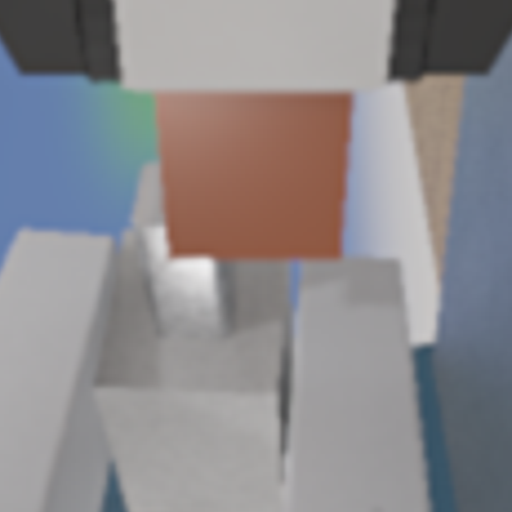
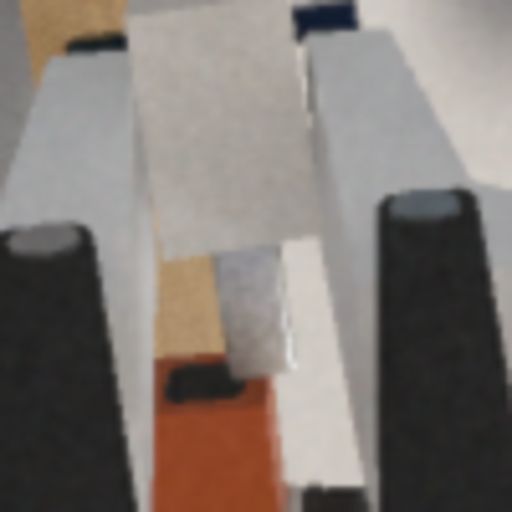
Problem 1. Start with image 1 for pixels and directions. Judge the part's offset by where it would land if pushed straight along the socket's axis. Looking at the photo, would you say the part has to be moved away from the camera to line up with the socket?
No
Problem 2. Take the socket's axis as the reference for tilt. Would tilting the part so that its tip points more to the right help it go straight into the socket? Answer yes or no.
yes
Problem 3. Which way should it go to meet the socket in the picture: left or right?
Right
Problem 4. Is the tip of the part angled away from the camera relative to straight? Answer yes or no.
no
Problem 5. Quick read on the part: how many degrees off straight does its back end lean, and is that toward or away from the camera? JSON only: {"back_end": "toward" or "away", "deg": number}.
{"back_end": "away", "deg": 5}
